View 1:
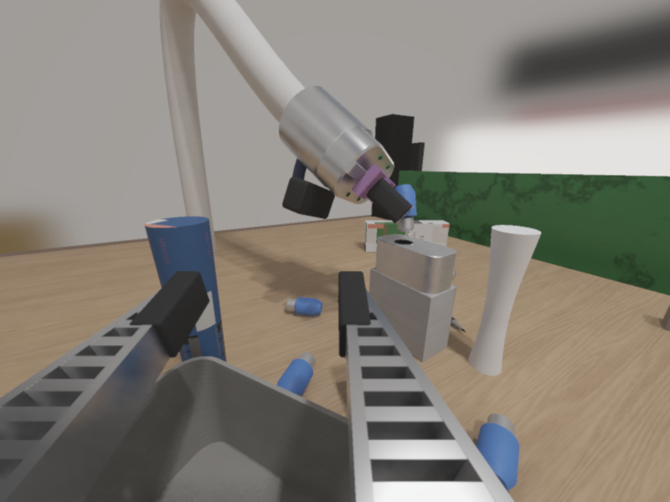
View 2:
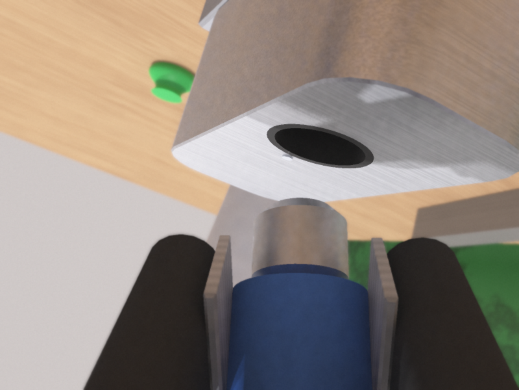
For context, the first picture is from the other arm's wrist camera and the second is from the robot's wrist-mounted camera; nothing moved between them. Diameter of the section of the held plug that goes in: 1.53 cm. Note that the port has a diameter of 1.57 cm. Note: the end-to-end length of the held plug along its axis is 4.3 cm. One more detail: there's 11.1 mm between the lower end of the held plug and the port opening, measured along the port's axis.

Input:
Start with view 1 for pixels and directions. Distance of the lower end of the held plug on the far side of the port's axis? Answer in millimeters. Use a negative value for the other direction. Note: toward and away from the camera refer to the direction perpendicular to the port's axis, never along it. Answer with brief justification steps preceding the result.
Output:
View 1: tip at (406, 231), port at (403, 242)
View 2: tip at (300, 211), port at (319, 147)
Let g be the gap along the axis, d the offset away from view 1's camera, and s the offset to the right in view 1
s ≈ 1.5 mm
In view 1 it looks 10.5 mm out along the axis: 0.96 g + 0.27 d = 10.5
In view 2 it looks -0.4 mm across the axis (right is positive): 0.98 d + 0.18 s = -0.4
Solving: g = 11.1 mm, d = -0.7 mm
=> -0.7
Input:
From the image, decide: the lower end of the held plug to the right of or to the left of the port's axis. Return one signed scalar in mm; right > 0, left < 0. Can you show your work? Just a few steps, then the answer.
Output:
Tip at (406, 231), port at (403, 242)
Gap along the axis ≈ 11.1 mm
Pushed straight in, it lands at (405, 242)
Its miss has a component of 1.6 px right
Scale that way ≈ 1.07 px/mm
Offset = 1.6 / 1.07 = 1.5 mm
=> 1.5
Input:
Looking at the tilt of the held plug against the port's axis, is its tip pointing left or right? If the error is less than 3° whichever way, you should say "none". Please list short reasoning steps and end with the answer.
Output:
Tip at (406, 231)
30 mm back along its center line: (403, 199)
If it were straight, that would be at (409, 199)
The difference has a component of 5.2 px left
At about 1.11 px/mm, that's 5.2 / 1.11 = 4.7 mm
Its rear end leans asin(4.7 / 30) = 9° that way, so its tip points right
=> Right
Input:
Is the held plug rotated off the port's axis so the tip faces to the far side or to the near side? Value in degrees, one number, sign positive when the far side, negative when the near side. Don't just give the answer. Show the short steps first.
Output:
If it were straight, the held plug would be seen about 77° from end-on
It's seen about 92° from end-on
Its rear end leans 92 - 77 = 15° to the far side, so its tip points to the near side
=> -15
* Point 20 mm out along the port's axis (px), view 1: (405, 221)
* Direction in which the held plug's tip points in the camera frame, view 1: [0.08, 1.00, 0.02]
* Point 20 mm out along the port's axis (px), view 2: (289, 262)
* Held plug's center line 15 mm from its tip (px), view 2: (299, 299)
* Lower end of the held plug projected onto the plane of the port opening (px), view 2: (316, 149)
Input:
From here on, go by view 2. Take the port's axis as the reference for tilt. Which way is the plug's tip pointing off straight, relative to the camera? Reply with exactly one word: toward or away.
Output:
away
